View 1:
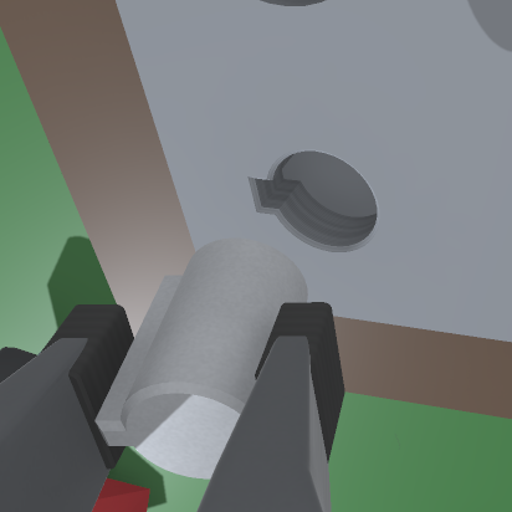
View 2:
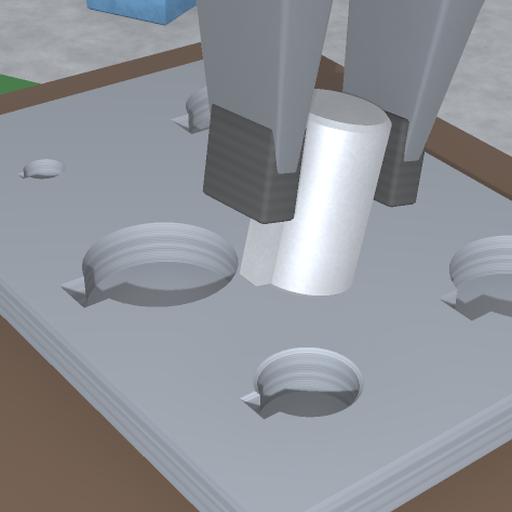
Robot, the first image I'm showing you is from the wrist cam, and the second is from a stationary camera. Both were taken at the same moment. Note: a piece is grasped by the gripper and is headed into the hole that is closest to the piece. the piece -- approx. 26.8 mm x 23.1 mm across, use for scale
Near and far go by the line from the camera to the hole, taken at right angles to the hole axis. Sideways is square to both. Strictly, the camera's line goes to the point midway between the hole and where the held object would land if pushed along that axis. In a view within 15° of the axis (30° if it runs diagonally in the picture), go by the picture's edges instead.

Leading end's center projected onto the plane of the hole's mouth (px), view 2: (297, 383)
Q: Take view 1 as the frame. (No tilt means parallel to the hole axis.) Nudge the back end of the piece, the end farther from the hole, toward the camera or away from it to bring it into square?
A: Away from it
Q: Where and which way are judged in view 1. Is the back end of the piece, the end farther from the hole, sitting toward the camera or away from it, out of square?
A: Toward the camera
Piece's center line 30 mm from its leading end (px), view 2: (329, 150)
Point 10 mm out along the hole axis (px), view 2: (309, 347)
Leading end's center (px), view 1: (248, 283)
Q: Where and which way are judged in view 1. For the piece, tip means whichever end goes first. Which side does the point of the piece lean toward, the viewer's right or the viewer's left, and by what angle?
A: The viewer's left, 10.5°
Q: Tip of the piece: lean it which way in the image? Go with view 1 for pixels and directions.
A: Right
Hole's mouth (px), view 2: (308, 380)
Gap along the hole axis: 3.1 cm
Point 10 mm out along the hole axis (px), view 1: (305, 228)
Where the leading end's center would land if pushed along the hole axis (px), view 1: (310, 198)
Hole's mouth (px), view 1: (322, 203)
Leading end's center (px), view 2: (300, 275)
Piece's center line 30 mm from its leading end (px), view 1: (209, 394)
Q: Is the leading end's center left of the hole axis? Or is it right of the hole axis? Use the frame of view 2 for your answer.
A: Left
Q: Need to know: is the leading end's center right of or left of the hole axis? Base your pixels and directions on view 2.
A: Left
